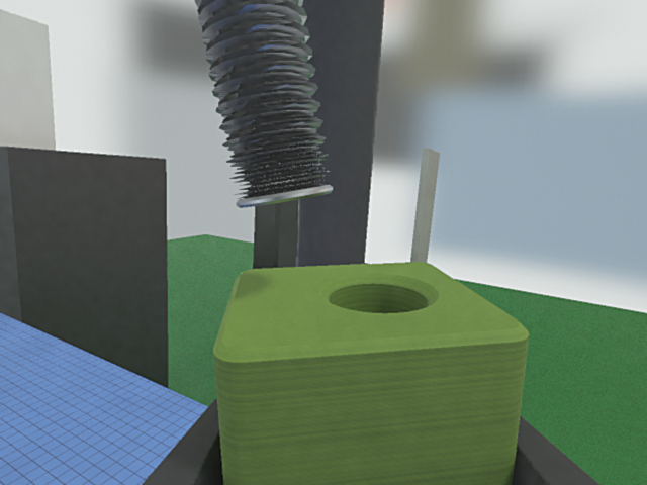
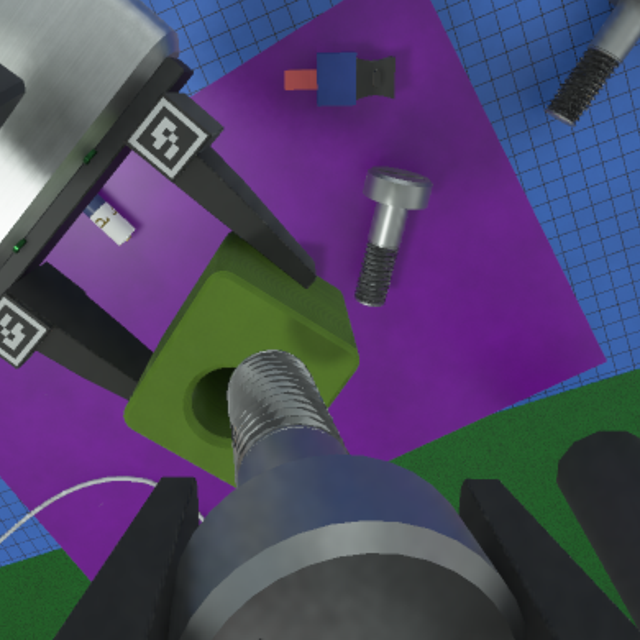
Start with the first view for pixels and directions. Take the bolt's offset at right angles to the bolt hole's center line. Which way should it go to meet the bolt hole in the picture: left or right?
Right
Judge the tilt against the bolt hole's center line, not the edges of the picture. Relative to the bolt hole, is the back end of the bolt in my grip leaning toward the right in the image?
No
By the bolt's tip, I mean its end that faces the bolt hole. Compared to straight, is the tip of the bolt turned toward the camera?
Yes
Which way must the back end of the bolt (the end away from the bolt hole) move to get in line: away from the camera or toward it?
Toward it
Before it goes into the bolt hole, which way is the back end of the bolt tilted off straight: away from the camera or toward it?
The back end is tilted 3° away from the camera.
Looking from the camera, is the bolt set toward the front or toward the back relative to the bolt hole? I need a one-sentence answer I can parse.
It is set toward the front.
